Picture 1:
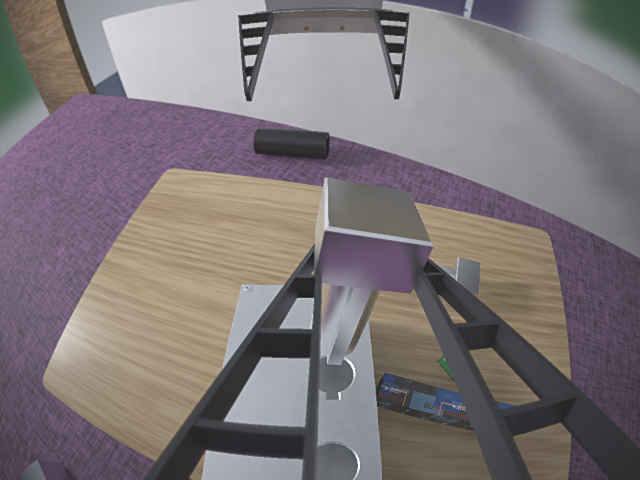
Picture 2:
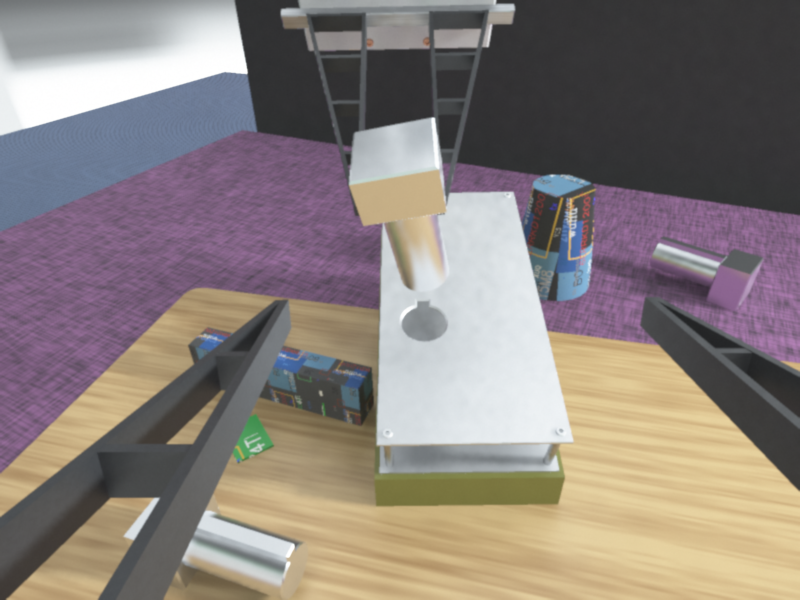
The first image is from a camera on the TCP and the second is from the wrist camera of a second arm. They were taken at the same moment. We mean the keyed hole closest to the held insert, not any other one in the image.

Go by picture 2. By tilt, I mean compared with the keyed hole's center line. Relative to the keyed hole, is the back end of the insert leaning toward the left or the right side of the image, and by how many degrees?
Toward the left side, 11 degrees
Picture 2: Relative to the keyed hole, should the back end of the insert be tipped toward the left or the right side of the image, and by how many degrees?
Toward the right side, 11 degrees
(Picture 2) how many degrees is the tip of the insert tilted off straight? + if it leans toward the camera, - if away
-2°
